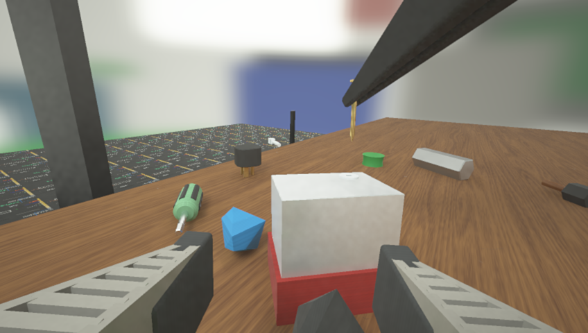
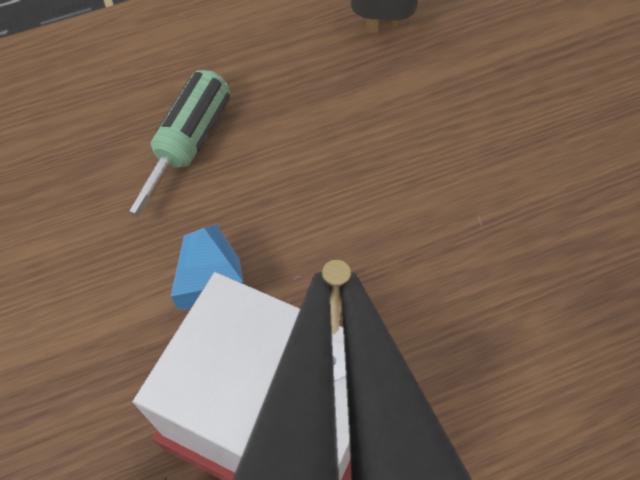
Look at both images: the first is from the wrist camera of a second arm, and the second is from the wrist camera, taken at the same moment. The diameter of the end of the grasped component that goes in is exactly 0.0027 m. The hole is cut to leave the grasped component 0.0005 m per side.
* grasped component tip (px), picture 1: (351, 141)
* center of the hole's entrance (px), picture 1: (348, 175)
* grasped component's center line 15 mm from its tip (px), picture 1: (353, 115)
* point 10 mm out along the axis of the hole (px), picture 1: (349, 159)
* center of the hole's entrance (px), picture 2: (330, 360)
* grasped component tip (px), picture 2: (333, 334)
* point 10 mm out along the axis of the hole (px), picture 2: (330, 348)
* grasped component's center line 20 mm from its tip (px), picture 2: (335, 301)
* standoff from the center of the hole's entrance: 20.7 mm
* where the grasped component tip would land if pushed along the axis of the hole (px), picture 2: (332, 361)
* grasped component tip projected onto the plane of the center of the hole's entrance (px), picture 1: (349, 175)
